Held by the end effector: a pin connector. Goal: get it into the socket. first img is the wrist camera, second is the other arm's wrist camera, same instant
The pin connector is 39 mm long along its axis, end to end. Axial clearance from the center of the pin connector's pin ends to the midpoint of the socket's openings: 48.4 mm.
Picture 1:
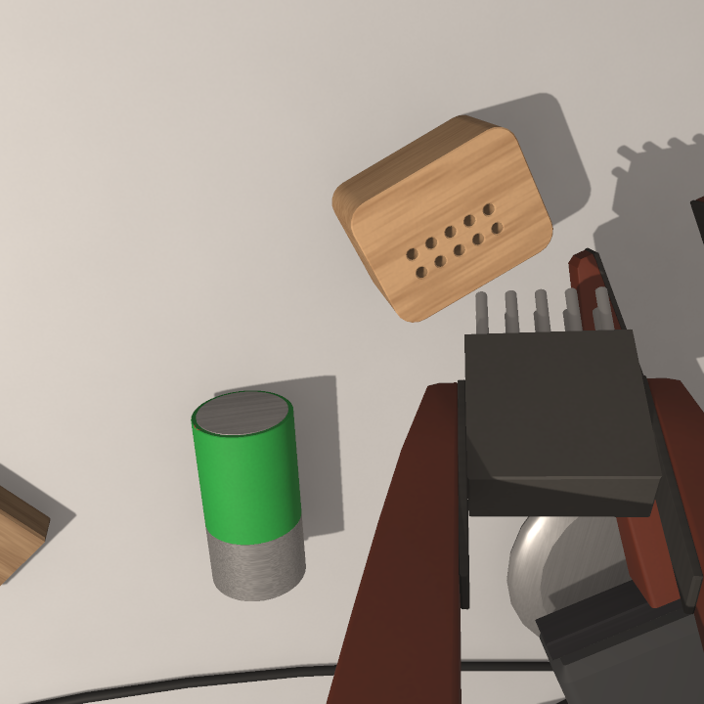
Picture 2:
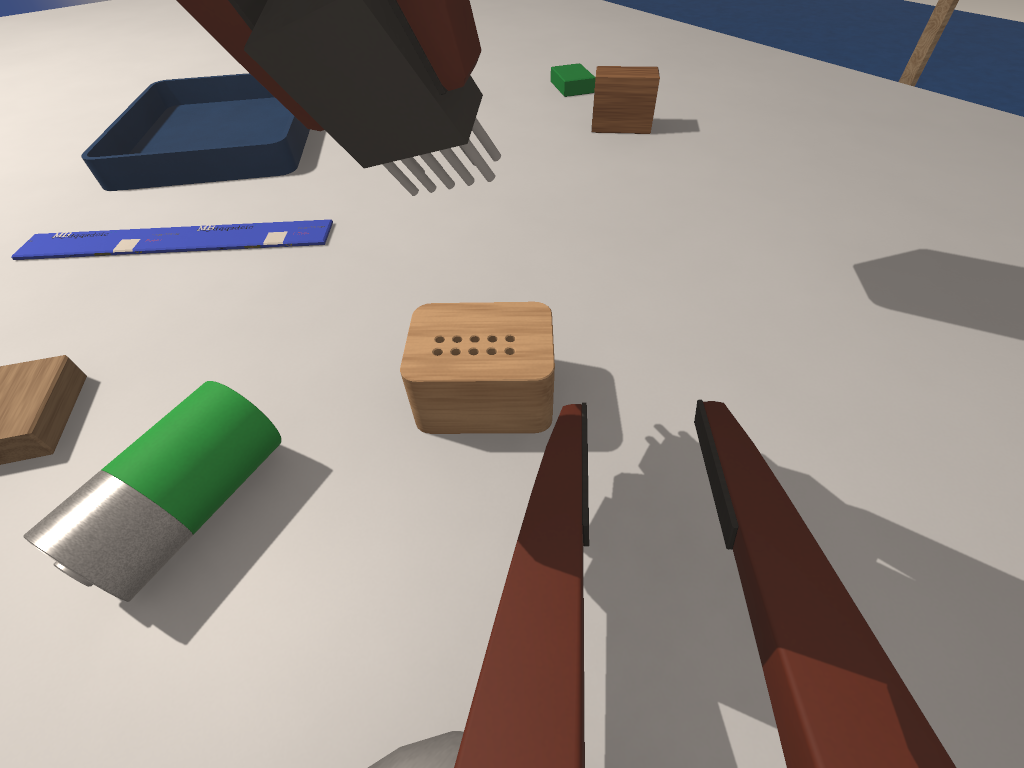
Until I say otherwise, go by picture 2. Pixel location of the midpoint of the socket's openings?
(474, 344)
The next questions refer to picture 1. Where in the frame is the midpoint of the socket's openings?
(455, 241)
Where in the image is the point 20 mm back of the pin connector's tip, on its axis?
(549, 393)
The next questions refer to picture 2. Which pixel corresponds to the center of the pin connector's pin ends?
(454, 175)
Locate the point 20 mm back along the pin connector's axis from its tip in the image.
(391, 99)
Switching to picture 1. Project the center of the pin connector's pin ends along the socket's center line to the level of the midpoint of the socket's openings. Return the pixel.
(452, 235)
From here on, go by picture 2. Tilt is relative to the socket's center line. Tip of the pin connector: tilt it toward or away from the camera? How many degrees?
Toward, 14°
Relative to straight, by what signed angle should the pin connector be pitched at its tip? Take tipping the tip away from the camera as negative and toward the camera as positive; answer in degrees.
+14°
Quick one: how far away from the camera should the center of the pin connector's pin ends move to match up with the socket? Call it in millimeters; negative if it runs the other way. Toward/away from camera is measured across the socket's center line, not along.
-2
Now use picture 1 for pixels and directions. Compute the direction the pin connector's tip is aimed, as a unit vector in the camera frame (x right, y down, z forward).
[0.08, -0.76, 0.64]
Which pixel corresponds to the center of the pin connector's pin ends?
(539, 303)
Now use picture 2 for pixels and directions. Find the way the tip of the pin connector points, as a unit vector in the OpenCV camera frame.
[0.47, 0.35, 0.81]
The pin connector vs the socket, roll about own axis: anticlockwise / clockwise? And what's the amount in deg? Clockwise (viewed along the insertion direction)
19° clockwise
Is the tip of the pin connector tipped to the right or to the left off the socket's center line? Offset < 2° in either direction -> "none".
right
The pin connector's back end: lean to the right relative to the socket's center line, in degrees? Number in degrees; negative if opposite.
-28
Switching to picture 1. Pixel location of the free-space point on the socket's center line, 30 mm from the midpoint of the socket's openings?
(504, 280)
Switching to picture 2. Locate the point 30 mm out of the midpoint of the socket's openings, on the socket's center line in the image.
(463, 254)
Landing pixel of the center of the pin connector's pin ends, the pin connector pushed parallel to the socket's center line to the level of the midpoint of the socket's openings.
(474, 340)
